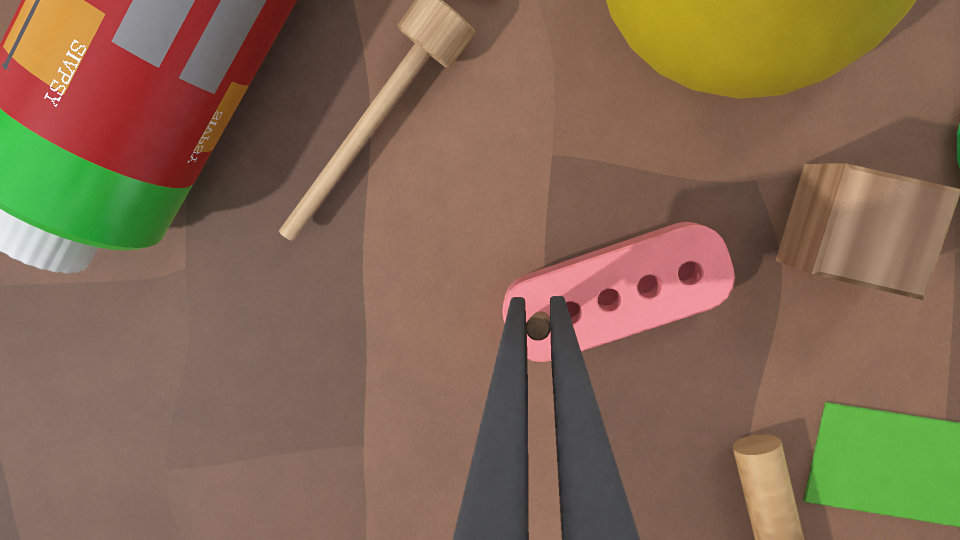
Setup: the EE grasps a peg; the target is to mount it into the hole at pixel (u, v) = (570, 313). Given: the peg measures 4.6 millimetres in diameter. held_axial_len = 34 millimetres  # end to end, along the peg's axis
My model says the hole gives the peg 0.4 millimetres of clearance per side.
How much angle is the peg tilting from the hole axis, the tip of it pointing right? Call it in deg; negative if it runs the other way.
2
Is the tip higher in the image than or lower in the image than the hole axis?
Lower
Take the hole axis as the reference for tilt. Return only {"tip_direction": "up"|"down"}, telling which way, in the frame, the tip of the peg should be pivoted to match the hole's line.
{"tip_direction": "up"}
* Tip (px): (540,321)
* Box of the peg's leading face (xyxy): [530, 311, 550, 331]
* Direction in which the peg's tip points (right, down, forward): [0.10, 0.03, 0.99]
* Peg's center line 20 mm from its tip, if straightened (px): (541,342)
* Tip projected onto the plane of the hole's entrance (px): (540,320)
